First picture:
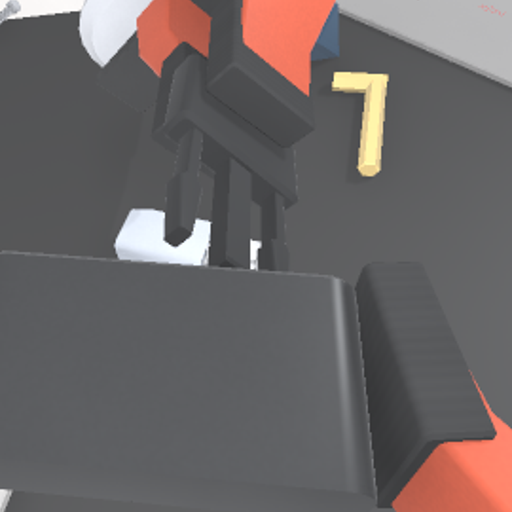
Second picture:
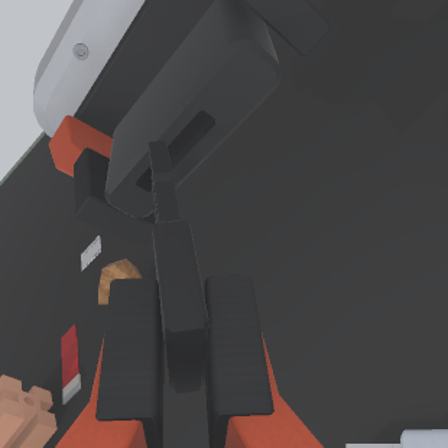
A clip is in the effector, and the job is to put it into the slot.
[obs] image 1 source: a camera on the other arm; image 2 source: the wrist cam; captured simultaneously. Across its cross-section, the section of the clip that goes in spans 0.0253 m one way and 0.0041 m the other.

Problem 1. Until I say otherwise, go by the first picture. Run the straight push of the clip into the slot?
Not yet. Swing the clip's rear end 9° closer to the camera, pivoting on its tip. Turn it 39° clockwise, as seen from its rear end. Shift the clip 5.9 mm left. Then guide it straight in.
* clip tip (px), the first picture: (228, 271)
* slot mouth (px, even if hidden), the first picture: (188, 285)
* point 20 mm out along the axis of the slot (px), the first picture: (197, 184)
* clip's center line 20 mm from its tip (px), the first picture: (232, 188)
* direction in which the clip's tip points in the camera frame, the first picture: [-0.09, 0.70, -0.71]
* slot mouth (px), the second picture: (173, 154)
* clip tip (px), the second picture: (159, 179)
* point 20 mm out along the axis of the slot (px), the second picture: (173, 211)
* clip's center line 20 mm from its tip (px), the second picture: (169, 245)
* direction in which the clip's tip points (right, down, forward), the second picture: [-0.15, -0.80, 0.58]
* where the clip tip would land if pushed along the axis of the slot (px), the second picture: (160, 171)
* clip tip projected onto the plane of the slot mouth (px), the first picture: (227, 289)
